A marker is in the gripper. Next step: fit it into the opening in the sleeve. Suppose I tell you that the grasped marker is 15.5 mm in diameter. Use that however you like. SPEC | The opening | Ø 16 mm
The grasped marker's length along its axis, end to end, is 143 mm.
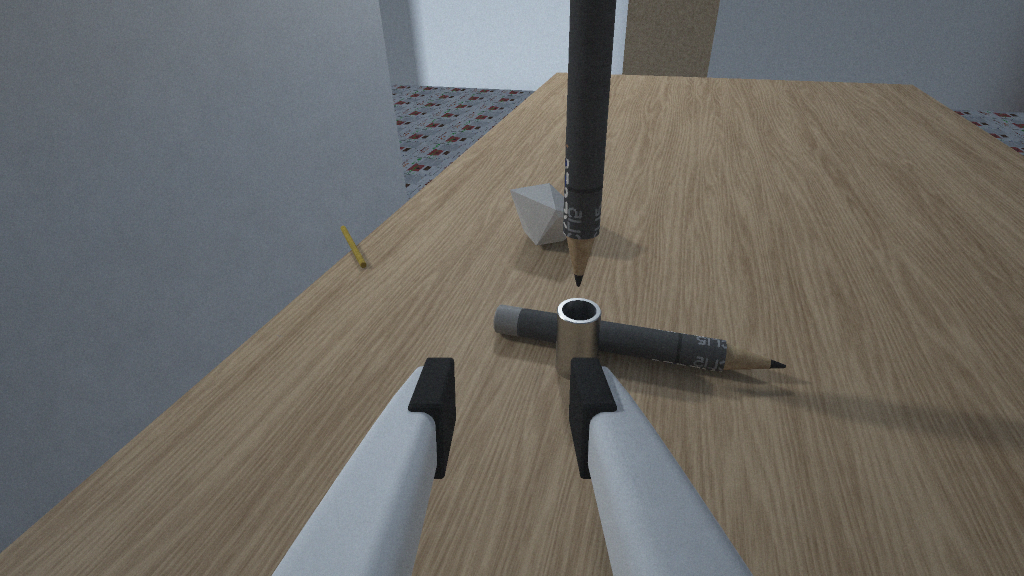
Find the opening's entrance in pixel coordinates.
(579, 310)

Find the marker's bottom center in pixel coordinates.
(578, 285)

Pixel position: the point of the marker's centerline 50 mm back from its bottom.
(583, 180)

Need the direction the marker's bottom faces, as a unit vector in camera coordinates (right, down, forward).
[0.02, 0.86, 0.52]

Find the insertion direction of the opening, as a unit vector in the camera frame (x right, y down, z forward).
[0.02, 0.84, 0.54]

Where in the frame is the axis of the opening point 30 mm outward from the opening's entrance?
(582, 253)

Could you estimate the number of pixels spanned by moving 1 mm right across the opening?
2.2

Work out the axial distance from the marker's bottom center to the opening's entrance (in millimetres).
11.1 mm

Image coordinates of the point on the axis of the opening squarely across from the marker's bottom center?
(580, 289)

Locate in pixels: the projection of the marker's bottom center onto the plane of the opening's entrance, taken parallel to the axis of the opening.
(577, 305)

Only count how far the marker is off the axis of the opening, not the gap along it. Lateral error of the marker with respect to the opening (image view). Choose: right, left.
Left

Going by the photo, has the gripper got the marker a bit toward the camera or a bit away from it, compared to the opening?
A bit away from the camera, 3.3 mm.

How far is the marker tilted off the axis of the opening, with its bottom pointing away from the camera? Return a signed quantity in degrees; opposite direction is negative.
-1.5

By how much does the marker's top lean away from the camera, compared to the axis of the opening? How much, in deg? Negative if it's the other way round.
1.5
